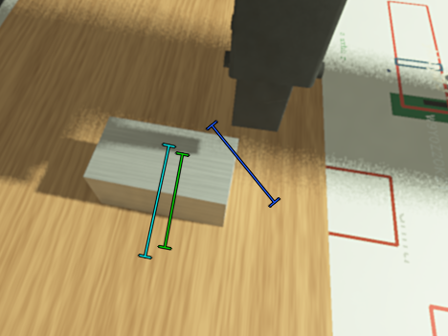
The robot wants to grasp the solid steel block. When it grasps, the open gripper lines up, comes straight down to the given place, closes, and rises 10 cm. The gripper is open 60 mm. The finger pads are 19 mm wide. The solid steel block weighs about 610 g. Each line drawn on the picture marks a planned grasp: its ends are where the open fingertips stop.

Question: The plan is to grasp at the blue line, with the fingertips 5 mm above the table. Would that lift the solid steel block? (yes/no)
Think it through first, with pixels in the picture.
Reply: Open fingertips: [211, 125] and [274, 202]
Way in: clear.
The fingers overlap it by 27 mm from their tips.
They meet a corner or a slope.
That's too steep for friction to hold.
Answer: no
